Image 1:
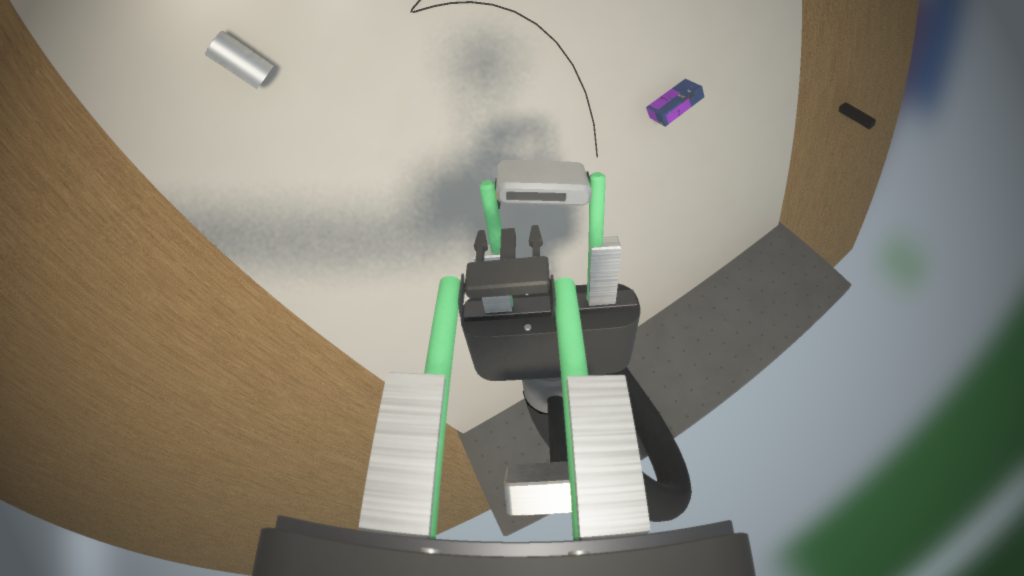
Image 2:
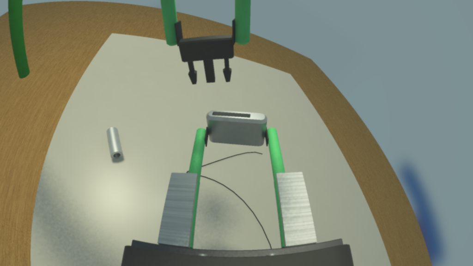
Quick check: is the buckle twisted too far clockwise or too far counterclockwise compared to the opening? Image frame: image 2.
counterclockwise
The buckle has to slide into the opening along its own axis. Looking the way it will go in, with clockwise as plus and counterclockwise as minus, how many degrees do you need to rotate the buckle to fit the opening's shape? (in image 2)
+9°
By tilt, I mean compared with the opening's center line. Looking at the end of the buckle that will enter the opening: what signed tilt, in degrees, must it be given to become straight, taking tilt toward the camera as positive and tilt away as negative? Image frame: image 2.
8°
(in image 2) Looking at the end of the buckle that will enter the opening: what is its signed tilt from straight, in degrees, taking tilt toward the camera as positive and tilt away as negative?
-8°
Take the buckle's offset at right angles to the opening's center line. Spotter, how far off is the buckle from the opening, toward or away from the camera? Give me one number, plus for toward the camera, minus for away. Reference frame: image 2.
-3 mm
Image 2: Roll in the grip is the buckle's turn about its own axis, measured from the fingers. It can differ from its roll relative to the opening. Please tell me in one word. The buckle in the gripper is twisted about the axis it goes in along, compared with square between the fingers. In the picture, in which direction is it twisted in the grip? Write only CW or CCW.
CCW
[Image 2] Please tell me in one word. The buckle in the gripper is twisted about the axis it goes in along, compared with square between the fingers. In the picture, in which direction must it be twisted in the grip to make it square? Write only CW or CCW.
CW
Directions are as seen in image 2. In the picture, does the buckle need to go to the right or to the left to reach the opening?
It needs to go to the right.
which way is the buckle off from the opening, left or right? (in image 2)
left
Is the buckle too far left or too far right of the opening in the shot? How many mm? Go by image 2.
Left, 14 mm
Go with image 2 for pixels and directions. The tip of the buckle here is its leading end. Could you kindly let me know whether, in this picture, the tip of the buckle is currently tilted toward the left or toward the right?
The tip is tilted toward the right.
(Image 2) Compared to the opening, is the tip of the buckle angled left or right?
Right.
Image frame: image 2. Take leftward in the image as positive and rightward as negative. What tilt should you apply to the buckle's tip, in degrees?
2°
